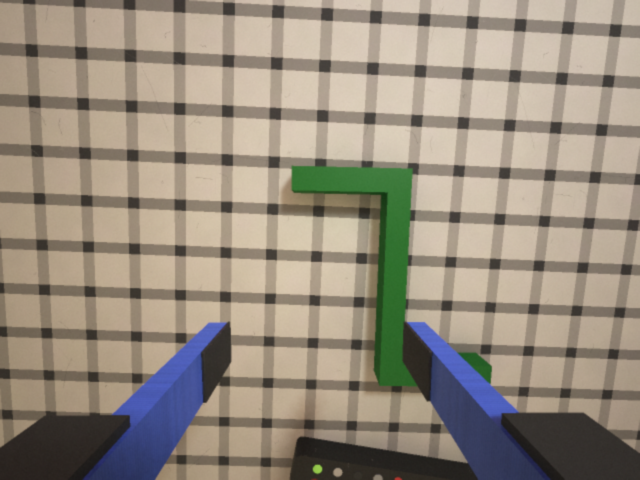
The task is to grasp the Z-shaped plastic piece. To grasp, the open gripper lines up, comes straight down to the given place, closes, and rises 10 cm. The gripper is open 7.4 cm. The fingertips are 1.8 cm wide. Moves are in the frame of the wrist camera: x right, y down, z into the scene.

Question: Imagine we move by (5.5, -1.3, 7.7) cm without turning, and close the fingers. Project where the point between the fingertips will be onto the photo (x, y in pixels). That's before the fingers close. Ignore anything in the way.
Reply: (390, 281)

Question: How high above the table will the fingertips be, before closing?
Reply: 1.1 cm

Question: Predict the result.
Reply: It's held firmly, and lifts cleanly.

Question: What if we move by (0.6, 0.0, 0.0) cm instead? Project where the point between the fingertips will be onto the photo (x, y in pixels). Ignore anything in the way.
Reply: (330, 341)

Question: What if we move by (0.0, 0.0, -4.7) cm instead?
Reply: (315, 423)

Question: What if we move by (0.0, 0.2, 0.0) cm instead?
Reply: (317, 345)

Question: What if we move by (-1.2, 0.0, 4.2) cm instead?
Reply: (299, 312)
